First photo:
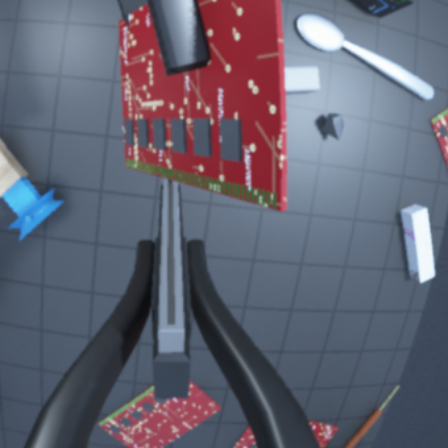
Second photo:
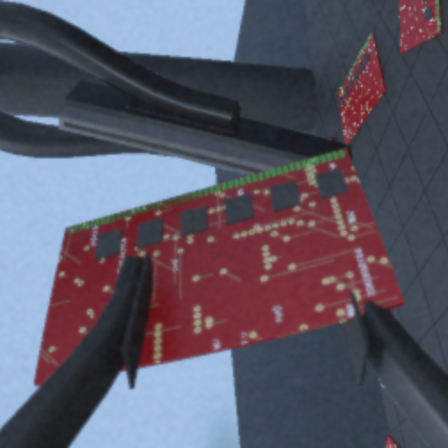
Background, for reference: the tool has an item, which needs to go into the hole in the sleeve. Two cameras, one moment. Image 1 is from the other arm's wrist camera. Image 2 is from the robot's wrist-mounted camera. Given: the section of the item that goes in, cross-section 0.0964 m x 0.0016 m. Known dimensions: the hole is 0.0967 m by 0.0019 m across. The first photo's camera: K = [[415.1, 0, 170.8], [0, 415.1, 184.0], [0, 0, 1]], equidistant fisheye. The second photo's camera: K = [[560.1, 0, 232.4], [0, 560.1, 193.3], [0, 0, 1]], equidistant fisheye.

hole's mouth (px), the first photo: (170, 223)
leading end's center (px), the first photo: (181, 182)
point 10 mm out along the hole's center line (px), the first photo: (170, 195)
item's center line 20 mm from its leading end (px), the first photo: (179, 120)
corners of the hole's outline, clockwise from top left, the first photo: (168, 171), (172, 171), (175, 318), (167, 318)
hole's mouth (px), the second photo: (198, 156)
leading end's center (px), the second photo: (199, 191)
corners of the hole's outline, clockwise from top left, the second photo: (69, 123), (332, 187), (331, 192), (69, 127)
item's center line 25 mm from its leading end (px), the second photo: (201, 245)
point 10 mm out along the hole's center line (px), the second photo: (191, 174)
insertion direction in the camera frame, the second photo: [0.16, -0.62, 0.77]
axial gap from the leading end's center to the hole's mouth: 12.9 mm
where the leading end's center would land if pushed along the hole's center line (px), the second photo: (207, 167)
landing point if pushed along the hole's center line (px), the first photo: (181, 217)
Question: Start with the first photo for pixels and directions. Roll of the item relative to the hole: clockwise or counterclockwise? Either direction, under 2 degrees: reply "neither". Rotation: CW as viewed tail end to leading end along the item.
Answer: counterclockwise
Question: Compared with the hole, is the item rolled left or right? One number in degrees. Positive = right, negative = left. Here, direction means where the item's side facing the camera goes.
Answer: 27
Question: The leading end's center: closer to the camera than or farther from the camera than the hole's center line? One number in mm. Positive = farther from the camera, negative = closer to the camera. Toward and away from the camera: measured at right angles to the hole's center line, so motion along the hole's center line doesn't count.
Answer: 4.0
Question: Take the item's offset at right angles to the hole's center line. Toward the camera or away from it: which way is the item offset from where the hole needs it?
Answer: Away
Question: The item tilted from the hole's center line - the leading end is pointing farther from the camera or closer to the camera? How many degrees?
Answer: 13 degrees closer
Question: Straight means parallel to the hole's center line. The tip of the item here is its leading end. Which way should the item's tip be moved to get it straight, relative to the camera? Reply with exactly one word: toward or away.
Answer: away
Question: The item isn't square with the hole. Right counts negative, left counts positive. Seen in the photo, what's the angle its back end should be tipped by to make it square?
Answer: -2°
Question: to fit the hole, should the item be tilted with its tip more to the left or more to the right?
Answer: left
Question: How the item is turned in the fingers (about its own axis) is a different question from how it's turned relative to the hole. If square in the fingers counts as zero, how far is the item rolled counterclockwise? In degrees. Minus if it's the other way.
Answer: 15
